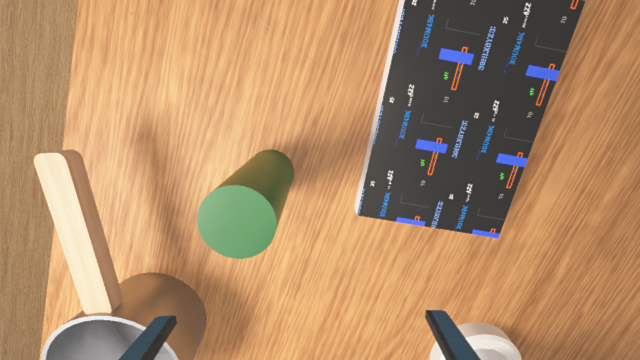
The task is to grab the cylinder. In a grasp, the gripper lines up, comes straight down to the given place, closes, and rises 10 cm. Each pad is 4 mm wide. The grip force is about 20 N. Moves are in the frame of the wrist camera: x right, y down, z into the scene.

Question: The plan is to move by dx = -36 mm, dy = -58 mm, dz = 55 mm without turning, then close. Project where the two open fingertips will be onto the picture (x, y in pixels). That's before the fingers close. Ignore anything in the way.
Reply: (162, 182) and (334, 178)

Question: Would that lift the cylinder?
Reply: No.

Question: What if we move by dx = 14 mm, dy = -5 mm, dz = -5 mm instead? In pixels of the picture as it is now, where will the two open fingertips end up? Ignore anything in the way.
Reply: (203, 311) and (462, 305)

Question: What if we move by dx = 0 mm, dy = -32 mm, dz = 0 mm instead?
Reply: (176, 243) and (424, 238)

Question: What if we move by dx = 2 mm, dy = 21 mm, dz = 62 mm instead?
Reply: (227, 305) and (393, 302)
